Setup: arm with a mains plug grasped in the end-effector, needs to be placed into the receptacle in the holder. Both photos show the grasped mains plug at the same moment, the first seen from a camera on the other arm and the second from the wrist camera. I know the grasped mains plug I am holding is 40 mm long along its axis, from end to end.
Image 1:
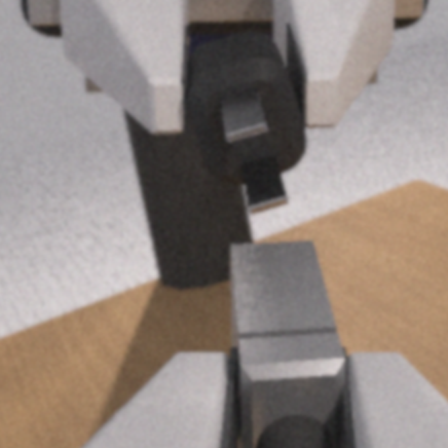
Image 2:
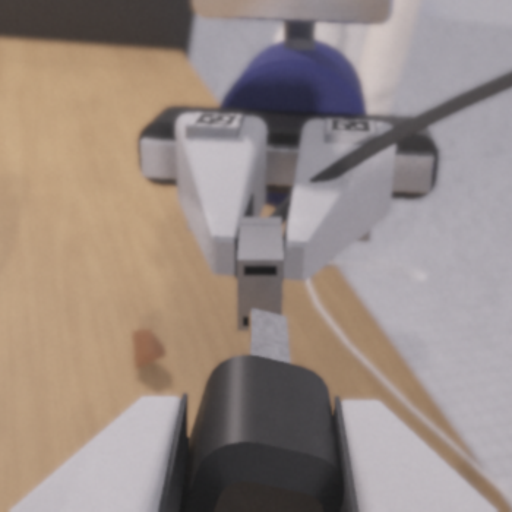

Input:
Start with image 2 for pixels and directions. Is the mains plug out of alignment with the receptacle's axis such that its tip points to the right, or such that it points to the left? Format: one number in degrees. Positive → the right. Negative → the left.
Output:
-1
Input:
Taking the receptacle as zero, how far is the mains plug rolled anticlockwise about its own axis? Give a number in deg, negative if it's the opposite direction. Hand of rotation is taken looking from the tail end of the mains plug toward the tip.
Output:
-15
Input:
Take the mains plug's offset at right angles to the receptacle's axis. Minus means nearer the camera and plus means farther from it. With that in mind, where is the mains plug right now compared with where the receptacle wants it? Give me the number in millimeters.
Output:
-6 mm
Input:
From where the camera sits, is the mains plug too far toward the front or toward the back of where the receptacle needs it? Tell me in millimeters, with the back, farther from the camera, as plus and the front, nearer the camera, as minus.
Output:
-6 mm
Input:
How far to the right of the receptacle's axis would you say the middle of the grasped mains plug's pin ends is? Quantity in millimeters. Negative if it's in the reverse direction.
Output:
0
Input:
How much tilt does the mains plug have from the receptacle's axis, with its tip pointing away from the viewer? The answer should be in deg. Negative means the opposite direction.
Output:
0
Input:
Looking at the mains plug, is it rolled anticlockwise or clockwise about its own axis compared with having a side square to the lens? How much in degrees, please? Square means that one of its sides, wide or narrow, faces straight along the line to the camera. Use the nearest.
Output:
Clockwise, 16°
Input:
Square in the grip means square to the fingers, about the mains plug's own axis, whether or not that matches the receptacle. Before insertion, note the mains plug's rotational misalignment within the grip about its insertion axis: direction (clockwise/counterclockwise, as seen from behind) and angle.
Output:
Clockwise, 15°
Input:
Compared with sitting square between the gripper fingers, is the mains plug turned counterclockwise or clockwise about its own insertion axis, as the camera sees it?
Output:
Clockwise
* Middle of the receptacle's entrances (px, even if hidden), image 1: (272, 307)
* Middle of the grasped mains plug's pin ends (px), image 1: (258, 170)
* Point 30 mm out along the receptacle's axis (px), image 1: (255, 198)
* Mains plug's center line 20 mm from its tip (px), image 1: (248, 122)
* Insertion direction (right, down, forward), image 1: [0.12, 0.25, -0.96]
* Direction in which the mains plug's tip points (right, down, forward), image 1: [0.13, 0.25, -0.96]
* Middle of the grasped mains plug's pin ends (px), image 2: (257, 345)
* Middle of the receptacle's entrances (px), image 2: (259, 296)
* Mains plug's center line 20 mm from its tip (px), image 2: (258, 423)
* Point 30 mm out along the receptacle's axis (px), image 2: (258, 383)
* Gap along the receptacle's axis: 27 mm
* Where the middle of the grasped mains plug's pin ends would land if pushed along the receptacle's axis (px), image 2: (259, 271)
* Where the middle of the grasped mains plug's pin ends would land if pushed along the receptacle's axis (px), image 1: (274, 263)
